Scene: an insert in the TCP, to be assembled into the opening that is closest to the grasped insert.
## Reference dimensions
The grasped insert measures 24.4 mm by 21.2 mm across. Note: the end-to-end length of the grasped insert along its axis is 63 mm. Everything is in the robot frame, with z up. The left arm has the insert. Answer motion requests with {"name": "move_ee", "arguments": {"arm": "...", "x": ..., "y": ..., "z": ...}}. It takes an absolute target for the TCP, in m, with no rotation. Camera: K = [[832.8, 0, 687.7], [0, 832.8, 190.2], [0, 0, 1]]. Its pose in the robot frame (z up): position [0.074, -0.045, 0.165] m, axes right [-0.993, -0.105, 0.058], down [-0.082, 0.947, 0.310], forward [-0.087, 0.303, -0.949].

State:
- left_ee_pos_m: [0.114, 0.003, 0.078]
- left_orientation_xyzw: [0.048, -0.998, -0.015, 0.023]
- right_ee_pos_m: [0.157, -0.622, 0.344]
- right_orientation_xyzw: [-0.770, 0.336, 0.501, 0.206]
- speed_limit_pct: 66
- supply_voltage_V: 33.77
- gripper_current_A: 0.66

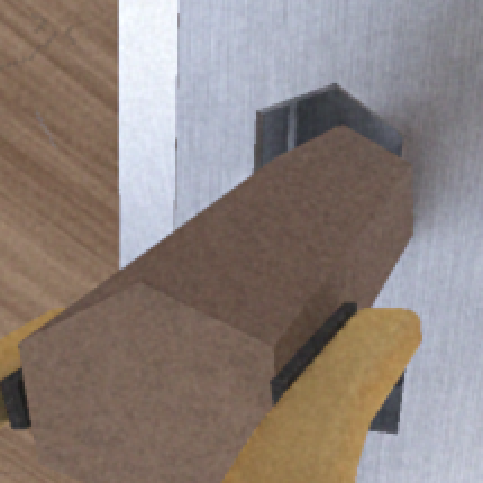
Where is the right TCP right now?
[0.157, -0.622, 0.344]
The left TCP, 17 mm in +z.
{"name": "move_ee", "arguments": {"arm": "left", "x": 0.114, "y": 0.003, "z": 0.095}}
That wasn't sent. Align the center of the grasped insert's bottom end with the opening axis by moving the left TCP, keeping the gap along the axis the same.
{"name": "move_ee", "arguments": {"arm": "left", "x": 0.117, "y": -0.002, "z": 0.078}}
